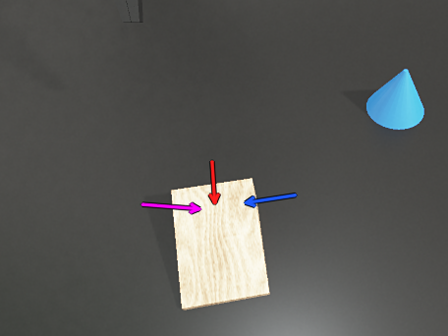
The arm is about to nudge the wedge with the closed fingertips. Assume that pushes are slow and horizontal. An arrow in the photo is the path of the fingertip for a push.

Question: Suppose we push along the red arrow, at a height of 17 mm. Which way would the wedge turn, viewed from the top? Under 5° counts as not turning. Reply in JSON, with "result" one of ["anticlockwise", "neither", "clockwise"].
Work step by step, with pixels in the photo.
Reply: The push goes from [212, 161] to [214, 202].
In the photo, it goes mostly down.
The center of mass is at [219, 231]. Projected to the push's height, it's at [216, 223].
The push's line passes through the center of mass.
Pushing down, through the center of mass, slides it with almost no turn.
Answer: {"result": "neither"}
